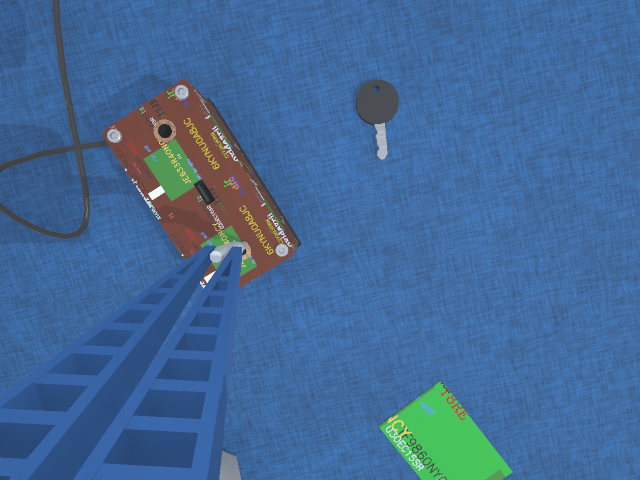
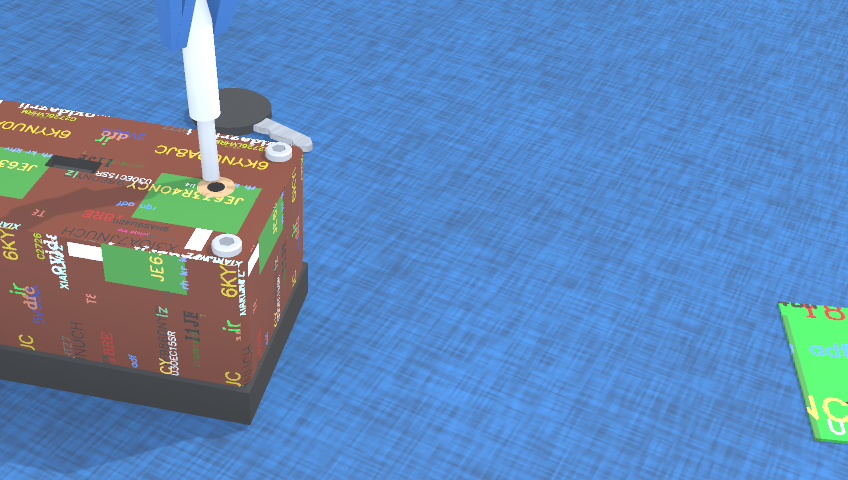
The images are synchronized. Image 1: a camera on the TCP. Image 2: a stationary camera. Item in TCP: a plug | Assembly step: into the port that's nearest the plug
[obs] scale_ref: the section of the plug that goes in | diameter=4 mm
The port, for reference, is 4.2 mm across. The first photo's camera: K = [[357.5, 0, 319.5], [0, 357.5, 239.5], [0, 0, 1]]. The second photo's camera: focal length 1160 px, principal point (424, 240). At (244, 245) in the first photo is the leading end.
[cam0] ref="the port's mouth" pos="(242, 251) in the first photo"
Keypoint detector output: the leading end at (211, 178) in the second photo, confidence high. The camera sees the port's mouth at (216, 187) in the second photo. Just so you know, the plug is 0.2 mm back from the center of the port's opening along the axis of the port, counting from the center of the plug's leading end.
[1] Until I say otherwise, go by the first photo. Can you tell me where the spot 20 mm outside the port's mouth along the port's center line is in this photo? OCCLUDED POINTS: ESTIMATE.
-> (233, 257)
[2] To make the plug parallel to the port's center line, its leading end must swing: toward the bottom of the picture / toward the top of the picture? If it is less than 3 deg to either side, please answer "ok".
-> ok
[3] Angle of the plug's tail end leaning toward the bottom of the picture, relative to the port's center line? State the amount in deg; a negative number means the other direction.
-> -1
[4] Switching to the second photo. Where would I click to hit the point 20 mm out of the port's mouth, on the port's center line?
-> (212, 113)
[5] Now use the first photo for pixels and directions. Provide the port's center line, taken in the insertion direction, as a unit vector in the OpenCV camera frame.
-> [-0.01, -0.10, 0.99]
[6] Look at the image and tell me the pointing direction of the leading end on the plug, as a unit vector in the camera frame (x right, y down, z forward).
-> [0.02, -0.08, 1.00]
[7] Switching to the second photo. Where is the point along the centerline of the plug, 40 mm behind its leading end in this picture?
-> (196, 26)
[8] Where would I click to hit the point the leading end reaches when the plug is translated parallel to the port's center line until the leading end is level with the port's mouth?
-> (211, 179)
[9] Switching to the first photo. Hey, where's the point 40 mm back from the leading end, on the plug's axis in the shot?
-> (222, 254)
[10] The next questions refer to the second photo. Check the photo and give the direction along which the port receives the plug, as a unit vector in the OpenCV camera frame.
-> [-0.06, 0.81, 0.59]
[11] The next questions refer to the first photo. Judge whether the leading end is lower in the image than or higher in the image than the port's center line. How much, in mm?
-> higher, 3.3 mm
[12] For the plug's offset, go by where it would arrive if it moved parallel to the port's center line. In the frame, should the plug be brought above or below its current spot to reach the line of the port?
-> Below
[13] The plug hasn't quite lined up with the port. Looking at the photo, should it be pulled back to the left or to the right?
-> It should be pulled back to the left.
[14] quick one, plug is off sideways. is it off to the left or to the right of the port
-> to the right
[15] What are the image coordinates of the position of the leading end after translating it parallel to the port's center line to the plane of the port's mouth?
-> (244, 245)
